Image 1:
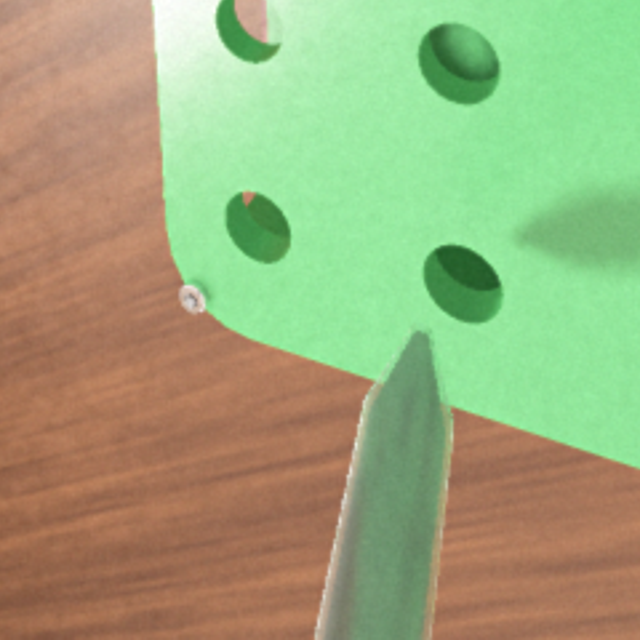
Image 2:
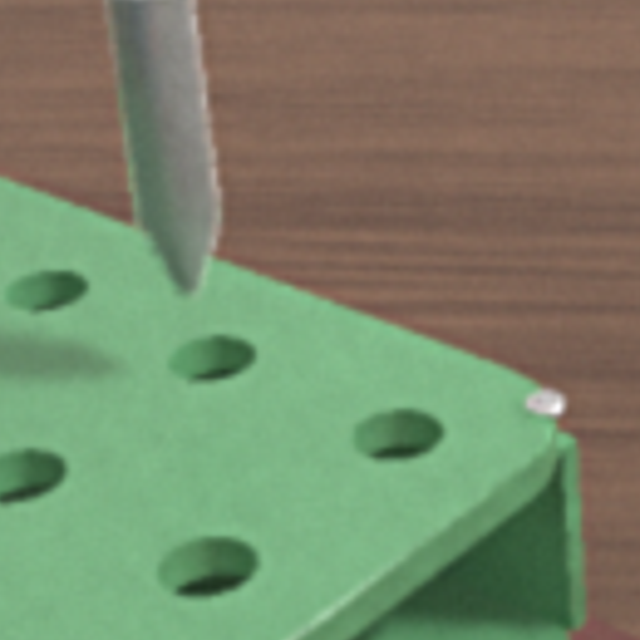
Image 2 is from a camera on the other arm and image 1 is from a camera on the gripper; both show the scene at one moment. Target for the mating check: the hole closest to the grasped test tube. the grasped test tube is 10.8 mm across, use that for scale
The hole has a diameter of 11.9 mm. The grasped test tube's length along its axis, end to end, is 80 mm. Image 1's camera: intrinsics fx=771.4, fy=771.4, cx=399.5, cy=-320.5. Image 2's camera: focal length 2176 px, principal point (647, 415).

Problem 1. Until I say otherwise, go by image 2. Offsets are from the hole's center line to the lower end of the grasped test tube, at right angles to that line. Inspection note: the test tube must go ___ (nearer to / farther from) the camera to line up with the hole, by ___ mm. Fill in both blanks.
Farther from, 4.1 mm
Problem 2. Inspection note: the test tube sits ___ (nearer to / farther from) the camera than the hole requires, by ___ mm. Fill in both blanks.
Nearer to, 4.1 mm
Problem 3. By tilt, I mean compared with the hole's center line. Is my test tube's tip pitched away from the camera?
No.
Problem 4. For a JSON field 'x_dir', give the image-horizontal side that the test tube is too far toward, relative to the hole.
left
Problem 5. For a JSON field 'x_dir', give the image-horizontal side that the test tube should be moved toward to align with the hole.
right
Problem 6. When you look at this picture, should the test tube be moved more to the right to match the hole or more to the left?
right
